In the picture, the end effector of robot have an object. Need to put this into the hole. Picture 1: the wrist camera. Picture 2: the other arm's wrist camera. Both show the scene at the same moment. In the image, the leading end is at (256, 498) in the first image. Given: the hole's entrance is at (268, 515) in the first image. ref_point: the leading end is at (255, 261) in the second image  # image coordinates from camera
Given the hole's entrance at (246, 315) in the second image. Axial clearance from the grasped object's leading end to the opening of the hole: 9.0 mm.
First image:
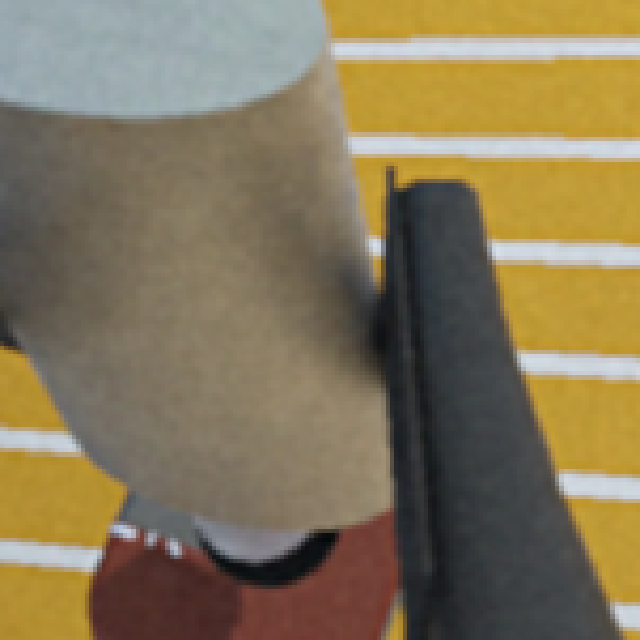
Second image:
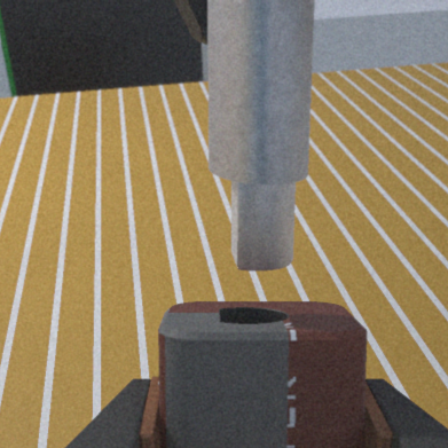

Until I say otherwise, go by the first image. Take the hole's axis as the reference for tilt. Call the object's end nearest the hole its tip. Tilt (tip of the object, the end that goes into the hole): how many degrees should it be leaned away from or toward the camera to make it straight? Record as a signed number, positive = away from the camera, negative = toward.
3°

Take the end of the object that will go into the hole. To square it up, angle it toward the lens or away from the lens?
Away from the lens

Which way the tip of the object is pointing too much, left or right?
It points too much to the right.

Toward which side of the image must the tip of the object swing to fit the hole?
Left

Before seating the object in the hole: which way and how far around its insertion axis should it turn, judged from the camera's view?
clockwise 4°

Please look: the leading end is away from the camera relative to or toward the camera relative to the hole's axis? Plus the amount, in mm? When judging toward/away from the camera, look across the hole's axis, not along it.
toward, 1 mm
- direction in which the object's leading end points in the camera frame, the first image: [0.14, 0.42, 0.90]
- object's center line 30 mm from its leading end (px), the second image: (258, 67)
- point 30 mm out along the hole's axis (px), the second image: (247, 129)
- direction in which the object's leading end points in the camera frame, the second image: [0.00, 0.96, 0.29]
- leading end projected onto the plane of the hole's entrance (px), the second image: (254, 315)
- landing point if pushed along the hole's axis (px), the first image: (256, 526)
